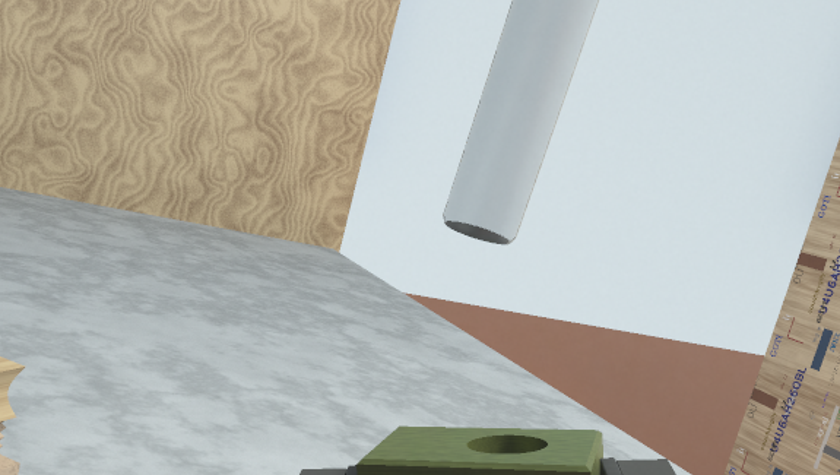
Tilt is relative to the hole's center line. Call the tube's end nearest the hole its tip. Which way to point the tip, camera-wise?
Toward the camera.
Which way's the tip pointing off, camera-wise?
Away from the camera.
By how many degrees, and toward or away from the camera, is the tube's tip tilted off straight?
9 degrees, away from the camera.
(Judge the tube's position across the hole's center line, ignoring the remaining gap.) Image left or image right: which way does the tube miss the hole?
Image left
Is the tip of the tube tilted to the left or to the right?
The tip is tilted to the left.
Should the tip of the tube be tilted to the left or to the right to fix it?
The tip should be tilted to the right.
